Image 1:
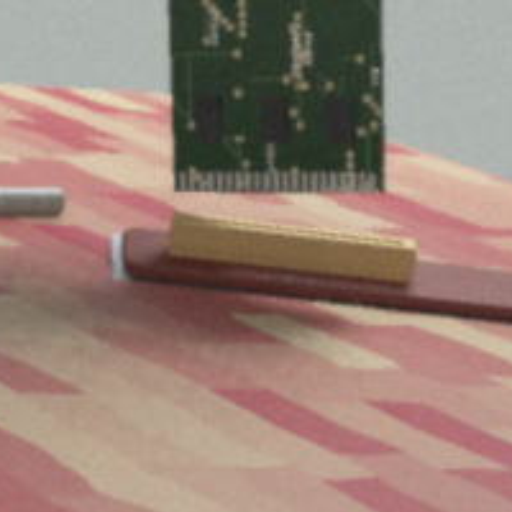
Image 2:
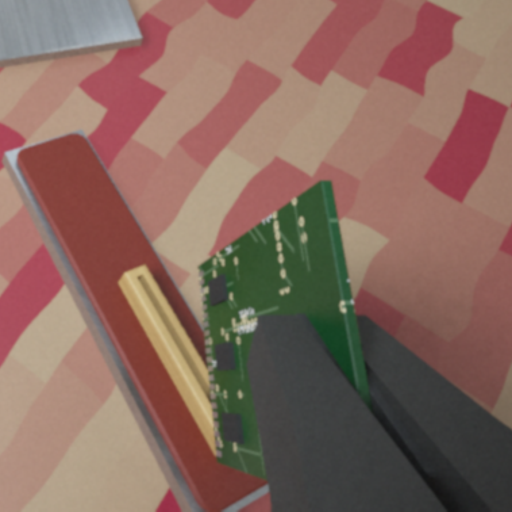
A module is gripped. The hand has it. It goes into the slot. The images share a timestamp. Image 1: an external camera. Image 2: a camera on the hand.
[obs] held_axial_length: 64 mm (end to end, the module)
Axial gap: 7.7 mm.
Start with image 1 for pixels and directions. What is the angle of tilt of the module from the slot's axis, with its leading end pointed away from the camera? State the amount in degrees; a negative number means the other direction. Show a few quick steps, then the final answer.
If it were straight, the module would be seen about 73° from end-on
It's seen about 84° from end-on
Its back end leans 84 - 73 = 11° farther from the camera, so its leading end points closer to the camera
Final answer: -11

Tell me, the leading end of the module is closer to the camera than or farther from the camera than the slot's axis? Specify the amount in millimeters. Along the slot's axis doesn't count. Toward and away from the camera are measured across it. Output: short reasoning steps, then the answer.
Image 1: leading end at (278, 192), slot at (294, 230)
Image 2: leading end at (209, 359), slot at (184, 352)
Let g be the gap along the axis, d the offset away from image 1's camera, and s the offset to the right in image 1
s ≈ -4.4 mm
In image 1 it looks 6.9 mm out along the axis: 0.95 g + 0.3 d = 6.9
In image 2 it looks 3.6 mm out along the axis: 0.46 g - 0.85 d + 0.27 s = 3.6
Solving: g = 7.7 mm, d = -1.5 mm
Final answer: 1.5 mm closer

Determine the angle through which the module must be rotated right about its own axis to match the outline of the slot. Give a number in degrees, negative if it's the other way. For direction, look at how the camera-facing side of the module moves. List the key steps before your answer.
Across its leading end, its midline runs from (176, 192) to (383, 193)
Matched to the slot, that would run from (169, 196) to (388, 188)
So it's rolled about 24° left
Final answer: 24

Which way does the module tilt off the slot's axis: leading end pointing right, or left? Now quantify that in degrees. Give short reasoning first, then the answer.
Leading end at (278, 192)
30 mm back along its center line: (274, 40)
If it were straight, that would be at (301, 46)
The difference has a component of 27.1 px left
At about 5.09 px/mm, that's 27.1 / 5.09 = 5.3 mm
Its back end leans asin(5.3 / 30) = 10° that way, so its leading end points right
Final answer: 10° right
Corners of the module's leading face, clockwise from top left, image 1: (175, 192), (178, 191), (384, 193), (381, 193)
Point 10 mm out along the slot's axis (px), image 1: (302, 182)
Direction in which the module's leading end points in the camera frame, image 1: [0.04, 0.97, 0.23]
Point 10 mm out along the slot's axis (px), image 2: (199, 340)
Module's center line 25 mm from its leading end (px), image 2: (248, 352)
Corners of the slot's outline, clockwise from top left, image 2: (136, 276), (142, 274), (239, 439), (232, 443)
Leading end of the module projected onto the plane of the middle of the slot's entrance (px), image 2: (197, 368)
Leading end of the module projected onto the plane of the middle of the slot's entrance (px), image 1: (273, 229)

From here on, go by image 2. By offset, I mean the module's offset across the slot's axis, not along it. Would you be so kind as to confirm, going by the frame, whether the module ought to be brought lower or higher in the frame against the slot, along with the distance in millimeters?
Higher, 3.7 mm

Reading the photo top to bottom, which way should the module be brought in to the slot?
Toward the top

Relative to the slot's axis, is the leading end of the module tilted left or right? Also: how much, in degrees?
7° right
